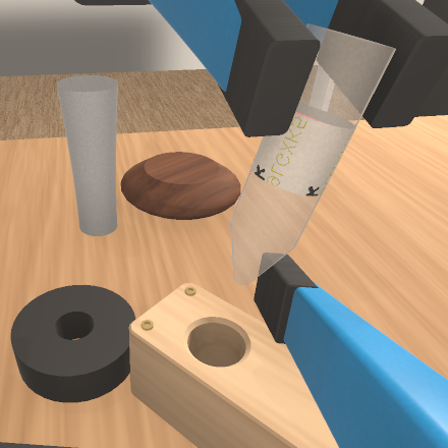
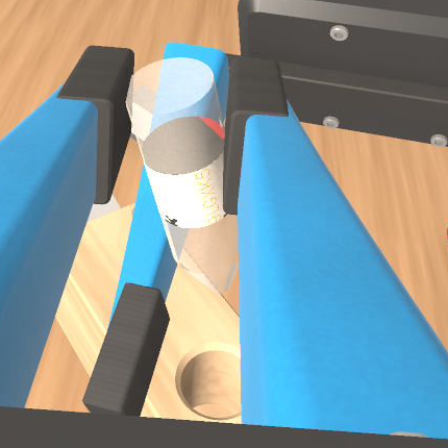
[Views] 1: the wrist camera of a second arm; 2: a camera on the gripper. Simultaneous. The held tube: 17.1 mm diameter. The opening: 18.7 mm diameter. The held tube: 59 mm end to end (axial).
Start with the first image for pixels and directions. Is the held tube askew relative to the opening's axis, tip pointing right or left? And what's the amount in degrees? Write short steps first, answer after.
Tip at (241, 280)
50 mm back along its center line: (328, 87)
If it were straight, that would be at (278, 84)
The difference has a component of 52.2 px right
At about 5.24 px/mm, that's 52.2 / 5.24 = 10.0 mm
Its back end leans asin(10.0 / 50) = 12° that way, so its tip points left
Answer: left, 12°
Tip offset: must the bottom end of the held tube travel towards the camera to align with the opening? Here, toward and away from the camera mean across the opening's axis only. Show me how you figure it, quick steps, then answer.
The first image: tip at (241, 280), opening at (216, 340)
The second image: tip at (220, 286), opening at (218, 379)
Let g be the gap along the axis, d the offset away from the first image's camera, and s the offset to the right in the first image
s ≈ 3.9 mm
In the first image it looks 16.8 mm out along the axis: 0.68 g + 0.74 d - 0.02 s = 16.8
In the second image it looks 20.2 mm out along the axis: 0.54 g - 0.78 d + 0.31 s = 20.2
Solving: g = 29.3 mm, d = -4.1 mm
Answer: no
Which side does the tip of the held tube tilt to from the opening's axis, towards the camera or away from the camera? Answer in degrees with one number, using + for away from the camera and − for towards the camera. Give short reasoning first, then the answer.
If it were straight, the held tube would be seen about 51° from end-on
It's seen about 60° from end-on
Its back end leans 60 - 51 = 9° away from the camera, so its tip points towards the camera
Answer: -9
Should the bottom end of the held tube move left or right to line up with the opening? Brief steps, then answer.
Tip at (241, 280), opening at (216, 340)
Gap along the axis ≈ 29.3 mm
Pushed straight in, it lands at (227, 352)
Its miss has a component of 12.5 px right
Scale that way ≈ 3.24 px/mm
Offset = 12.5 / 3.24 = 3.9 mm
Answer: left
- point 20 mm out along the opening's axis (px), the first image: (224, 294)
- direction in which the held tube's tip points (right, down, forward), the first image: [-0.24, 0.81, 0.54]
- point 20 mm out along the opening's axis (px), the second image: (224, 330)
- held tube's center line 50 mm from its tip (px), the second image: (178, 123)
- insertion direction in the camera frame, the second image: [-0.07, 0.81, 0.59]
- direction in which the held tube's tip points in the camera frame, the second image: [0.17, 0.78, 0.60]
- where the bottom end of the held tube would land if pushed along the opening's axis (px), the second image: (212, 360)
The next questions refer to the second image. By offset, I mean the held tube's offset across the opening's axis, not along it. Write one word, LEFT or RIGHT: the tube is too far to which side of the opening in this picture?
LEFT
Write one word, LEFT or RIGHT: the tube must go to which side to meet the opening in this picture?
RIGHT
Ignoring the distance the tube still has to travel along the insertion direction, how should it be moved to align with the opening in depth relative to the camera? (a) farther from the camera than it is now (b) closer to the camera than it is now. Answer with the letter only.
b
